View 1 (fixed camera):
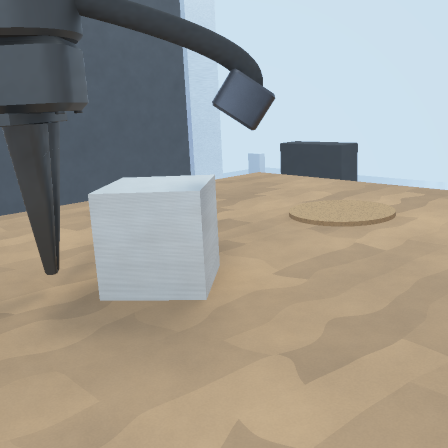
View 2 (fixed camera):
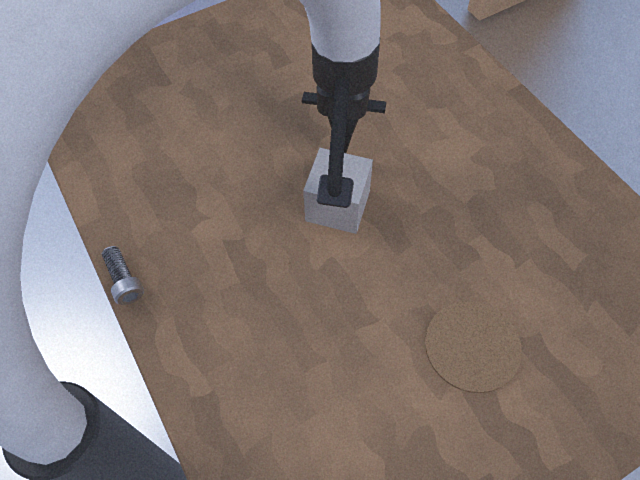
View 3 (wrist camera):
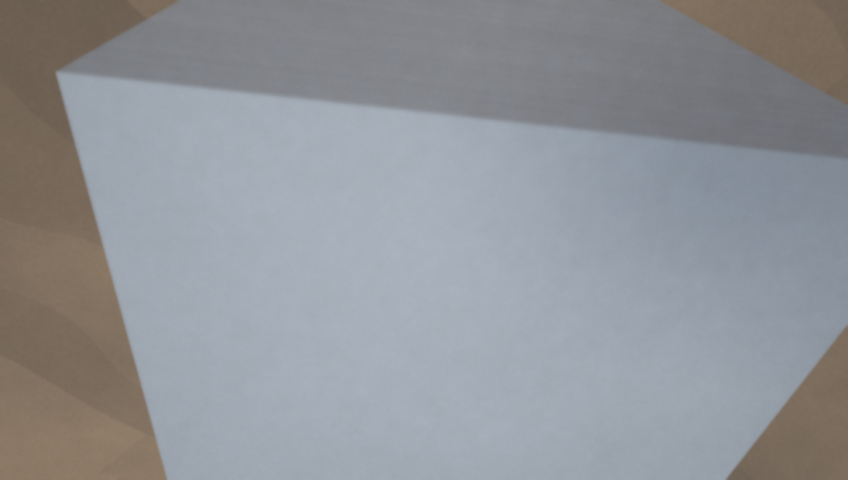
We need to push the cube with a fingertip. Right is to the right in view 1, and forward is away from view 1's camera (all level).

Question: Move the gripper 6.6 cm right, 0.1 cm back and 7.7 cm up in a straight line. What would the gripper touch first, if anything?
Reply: The cube
